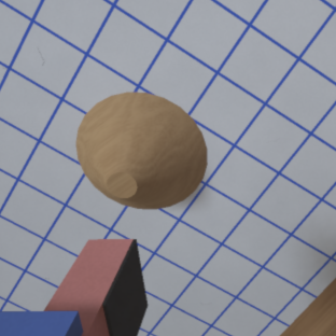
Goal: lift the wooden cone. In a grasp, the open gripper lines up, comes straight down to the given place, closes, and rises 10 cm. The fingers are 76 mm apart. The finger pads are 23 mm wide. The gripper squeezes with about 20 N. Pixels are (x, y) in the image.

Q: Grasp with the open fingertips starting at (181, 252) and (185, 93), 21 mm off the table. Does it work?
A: No
